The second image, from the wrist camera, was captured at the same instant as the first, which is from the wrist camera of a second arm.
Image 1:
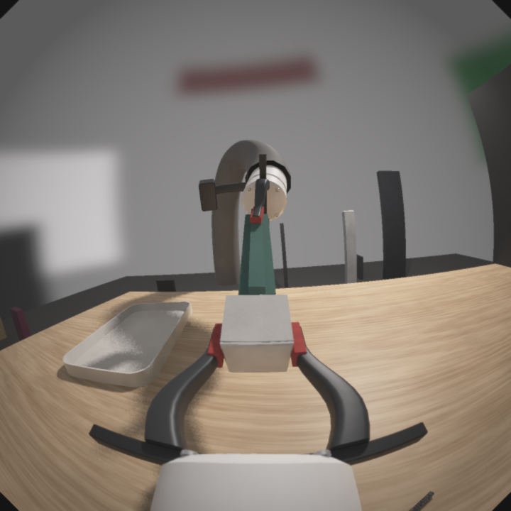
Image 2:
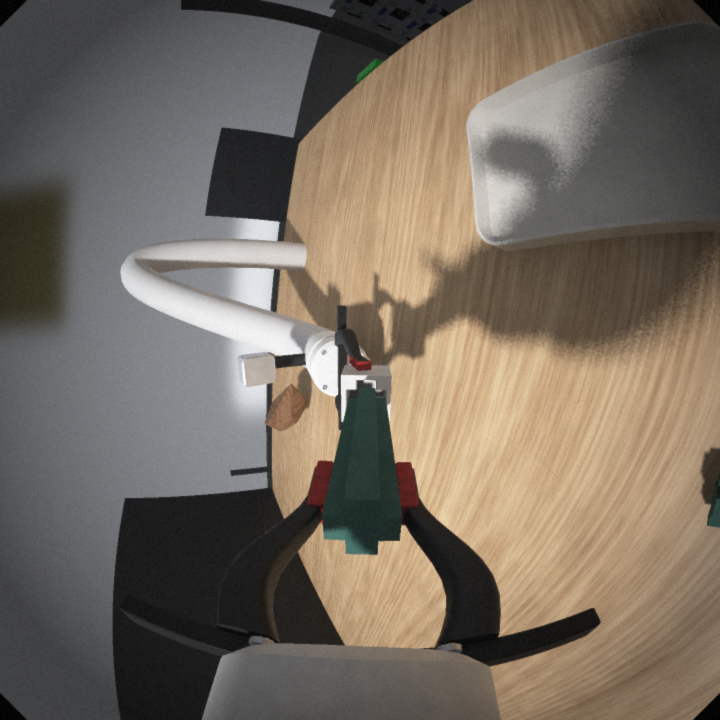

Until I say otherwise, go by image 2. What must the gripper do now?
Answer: It's lined up and straight, so guide it straight in.
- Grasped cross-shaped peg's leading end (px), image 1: [257, 299]
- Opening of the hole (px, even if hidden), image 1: [257, 313]
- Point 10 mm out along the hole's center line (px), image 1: [257, 301]
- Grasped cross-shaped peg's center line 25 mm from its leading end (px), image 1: [257, 274]
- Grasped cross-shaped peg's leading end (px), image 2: [367, 405]
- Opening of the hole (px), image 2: [366, 399]
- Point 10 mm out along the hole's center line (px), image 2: [365, 404]
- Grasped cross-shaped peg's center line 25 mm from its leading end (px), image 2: [366, 420]
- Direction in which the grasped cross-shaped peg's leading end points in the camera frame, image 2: [0.03, -0.20, 0.98]
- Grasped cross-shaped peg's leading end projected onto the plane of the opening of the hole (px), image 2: [367, 399]
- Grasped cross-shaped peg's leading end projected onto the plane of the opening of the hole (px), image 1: [257, 314]
